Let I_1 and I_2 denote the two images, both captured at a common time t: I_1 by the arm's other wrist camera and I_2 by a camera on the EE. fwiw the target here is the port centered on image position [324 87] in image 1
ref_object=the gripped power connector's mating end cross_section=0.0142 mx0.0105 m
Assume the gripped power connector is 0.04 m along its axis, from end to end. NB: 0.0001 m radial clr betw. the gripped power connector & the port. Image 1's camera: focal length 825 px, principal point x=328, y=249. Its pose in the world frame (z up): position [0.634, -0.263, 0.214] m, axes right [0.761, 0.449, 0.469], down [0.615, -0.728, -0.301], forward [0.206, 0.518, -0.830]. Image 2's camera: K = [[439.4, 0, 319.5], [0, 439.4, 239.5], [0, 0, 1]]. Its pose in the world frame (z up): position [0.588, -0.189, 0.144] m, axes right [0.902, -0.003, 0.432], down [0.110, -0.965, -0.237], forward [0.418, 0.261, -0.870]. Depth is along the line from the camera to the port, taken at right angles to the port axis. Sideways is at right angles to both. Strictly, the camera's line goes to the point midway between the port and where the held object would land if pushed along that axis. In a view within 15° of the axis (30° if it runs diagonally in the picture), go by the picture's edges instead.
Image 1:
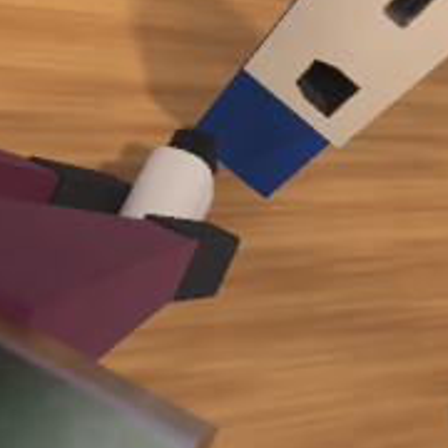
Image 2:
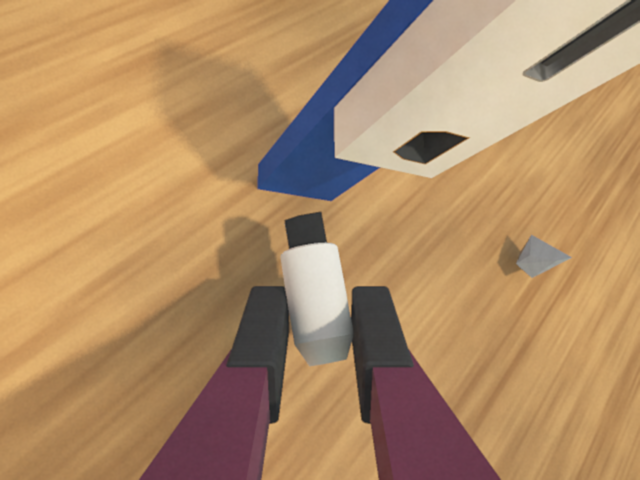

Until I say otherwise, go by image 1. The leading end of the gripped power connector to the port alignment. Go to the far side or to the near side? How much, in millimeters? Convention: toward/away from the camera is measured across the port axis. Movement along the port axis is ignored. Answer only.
39.3 mm to the near side
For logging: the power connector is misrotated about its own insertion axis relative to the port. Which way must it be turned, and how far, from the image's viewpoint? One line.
clockwise 26 degrees
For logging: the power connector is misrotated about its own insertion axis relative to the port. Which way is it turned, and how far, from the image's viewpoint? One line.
counterclockwise 26 degrees
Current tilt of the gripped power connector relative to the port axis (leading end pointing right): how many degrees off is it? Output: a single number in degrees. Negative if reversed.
-10
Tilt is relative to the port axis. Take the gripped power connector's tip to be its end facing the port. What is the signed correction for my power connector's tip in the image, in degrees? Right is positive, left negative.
10°
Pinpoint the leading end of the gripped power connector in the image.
x=197, y=146
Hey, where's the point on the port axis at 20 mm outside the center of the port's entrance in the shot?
x=281, y=147
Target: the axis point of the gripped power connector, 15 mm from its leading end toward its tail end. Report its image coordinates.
x=174, y=192
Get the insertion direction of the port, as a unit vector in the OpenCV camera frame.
[0.45, -0.73, 0.52]
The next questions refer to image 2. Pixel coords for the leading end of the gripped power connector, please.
x=303, y=221
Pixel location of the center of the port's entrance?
x=426, y=147
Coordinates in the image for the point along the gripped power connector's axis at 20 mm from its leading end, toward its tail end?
x=315, y=289
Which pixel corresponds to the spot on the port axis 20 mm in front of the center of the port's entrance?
x=433, y=231
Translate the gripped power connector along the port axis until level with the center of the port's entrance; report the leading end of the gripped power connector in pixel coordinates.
x=303, y=195
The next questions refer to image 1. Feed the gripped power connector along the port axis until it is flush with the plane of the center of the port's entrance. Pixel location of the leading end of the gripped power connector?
x=214, y=126
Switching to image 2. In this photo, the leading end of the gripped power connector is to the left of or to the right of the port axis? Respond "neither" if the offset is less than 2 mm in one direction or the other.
Left
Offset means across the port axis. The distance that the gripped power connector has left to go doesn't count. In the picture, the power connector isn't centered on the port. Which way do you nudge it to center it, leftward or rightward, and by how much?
Rightward, 31.7 mm
